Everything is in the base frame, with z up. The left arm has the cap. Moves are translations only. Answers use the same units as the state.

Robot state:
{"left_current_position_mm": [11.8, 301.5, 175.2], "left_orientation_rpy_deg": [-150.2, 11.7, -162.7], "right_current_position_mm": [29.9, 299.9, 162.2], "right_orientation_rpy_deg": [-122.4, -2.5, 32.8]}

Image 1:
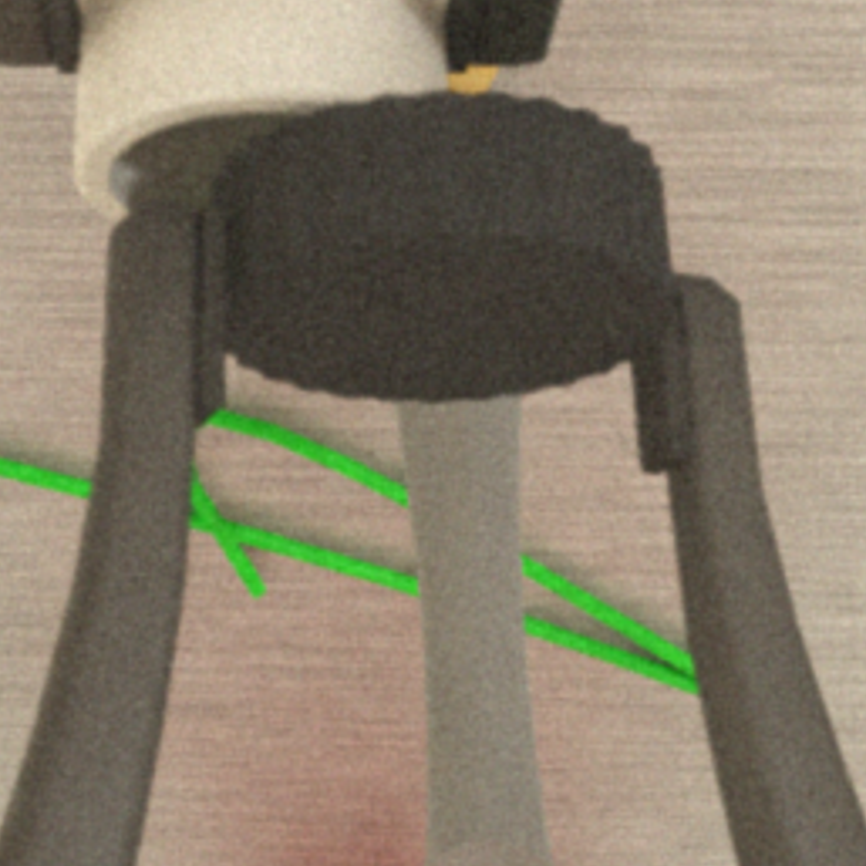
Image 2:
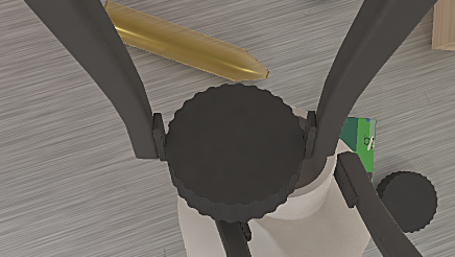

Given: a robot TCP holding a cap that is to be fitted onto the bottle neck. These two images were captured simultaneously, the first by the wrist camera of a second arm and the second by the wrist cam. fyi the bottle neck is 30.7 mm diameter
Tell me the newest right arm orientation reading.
[-122.4, -2.5, 32.8]
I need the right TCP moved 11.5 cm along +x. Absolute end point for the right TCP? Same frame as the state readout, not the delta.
[144.9, 299.9, 162.2]
